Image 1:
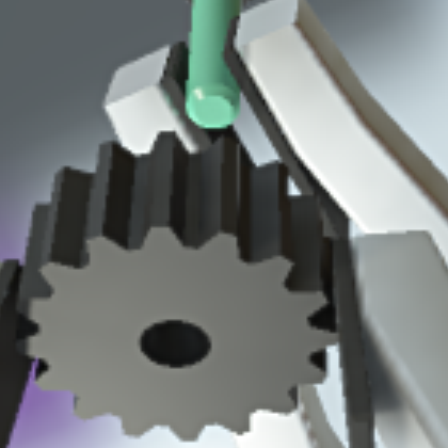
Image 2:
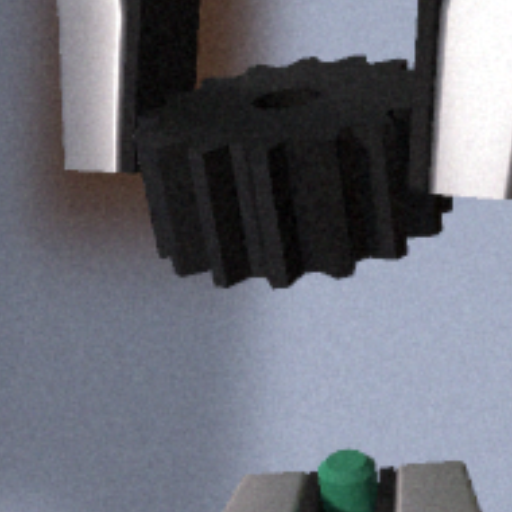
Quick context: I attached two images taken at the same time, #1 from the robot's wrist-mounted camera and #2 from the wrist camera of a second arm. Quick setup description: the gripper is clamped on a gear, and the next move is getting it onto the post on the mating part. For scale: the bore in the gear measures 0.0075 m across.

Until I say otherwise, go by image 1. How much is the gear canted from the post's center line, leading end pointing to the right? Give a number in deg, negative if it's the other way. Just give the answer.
0

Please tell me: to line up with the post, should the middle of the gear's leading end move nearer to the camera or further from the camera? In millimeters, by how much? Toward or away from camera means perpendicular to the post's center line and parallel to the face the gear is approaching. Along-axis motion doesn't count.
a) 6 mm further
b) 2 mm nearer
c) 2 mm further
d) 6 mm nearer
c

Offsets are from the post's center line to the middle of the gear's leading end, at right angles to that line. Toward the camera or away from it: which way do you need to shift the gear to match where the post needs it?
Away

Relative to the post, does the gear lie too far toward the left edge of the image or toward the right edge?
It lies too far toward the left edge.

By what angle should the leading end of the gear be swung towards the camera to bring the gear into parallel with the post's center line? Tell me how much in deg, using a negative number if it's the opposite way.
-3

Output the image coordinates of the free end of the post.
(213, 111)

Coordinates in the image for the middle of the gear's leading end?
(179, 247)

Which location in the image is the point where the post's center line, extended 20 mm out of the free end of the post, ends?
(210, 209)

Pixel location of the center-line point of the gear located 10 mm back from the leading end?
(176, 313)

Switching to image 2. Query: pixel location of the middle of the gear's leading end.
(304, 219)

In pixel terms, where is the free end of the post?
(345, 460)

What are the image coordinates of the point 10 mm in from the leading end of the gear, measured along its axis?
(291, 136)

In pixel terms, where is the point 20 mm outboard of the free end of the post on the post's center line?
(325, 312)

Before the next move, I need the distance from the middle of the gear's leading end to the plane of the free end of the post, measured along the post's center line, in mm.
30 mm

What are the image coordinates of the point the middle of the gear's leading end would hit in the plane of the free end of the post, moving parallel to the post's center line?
(334, 444)

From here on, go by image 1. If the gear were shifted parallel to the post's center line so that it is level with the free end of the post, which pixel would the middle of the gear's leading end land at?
(188, 94)

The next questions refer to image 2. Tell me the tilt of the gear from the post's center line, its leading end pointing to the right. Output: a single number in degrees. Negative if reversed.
2

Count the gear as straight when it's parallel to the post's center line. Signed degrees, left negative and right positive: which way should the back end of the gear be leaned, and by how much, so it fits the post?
+2°
